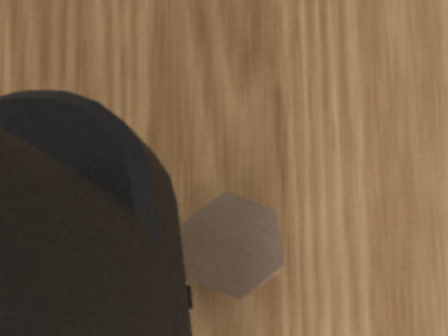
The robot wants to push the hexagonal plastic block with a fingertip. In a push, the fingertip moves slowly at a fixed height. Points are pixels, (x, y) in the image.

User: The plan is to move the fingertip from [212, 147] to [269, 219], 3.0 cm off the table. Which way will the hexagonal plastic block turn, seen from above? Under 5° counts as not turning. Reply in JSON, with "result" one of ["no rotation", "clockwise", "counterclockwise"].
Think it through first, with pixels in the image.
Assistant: In the image, it goes mostly down.
The center of mass is at [237, 248].
The push's line passes right of the center of mass.
Pushing down, right of the center of mass, turns it clockwise.
Answer: {"result": "clockwise"}
